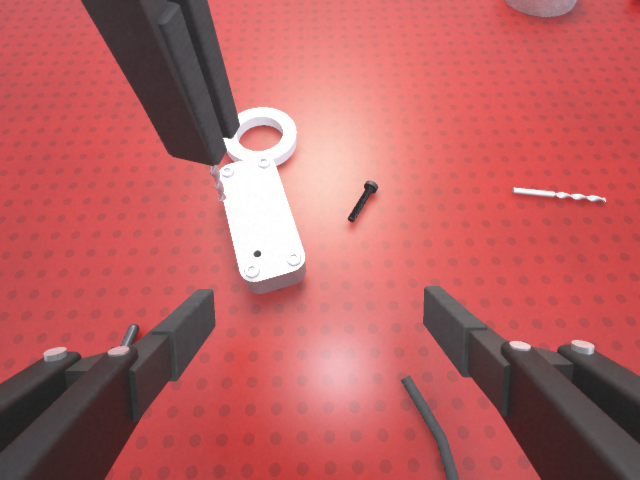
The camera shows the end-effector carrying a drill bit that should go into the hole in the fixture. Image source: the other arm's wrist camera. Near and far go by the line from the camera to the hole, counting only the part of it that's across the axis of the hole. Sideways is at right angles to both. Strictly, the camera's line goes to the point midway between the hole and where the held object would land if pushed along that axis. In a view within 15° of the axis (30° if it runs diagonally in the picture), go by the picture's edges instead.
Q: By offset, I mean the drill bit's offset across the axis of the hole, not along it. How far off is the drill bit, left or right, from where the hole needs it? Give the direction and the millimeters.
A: 5.2 mm left
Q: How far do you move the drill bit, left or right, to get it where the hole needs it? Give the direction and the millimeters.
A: 5.2 mm right
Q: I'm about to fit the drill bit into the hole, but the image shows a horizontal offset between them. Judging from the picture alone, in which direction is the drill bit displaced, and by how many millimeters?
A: Left, 5.2 mm.
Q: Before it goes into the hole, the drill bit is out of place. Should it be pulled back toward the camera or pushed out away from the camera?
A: Pulled back
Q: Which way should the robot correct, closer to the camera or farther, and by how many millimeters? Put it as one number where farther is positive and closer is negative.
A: -4.6 mm
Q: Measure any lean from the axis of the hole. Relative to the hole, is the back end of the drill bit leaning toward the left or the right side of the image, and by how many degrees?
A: Toward the right side, 3.7 degrees
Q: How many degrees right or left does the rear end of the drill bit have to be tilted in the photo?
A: 3.7° left.
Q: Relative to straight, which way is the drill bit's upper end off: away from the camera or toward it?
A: Its upper end is off toward the camera.
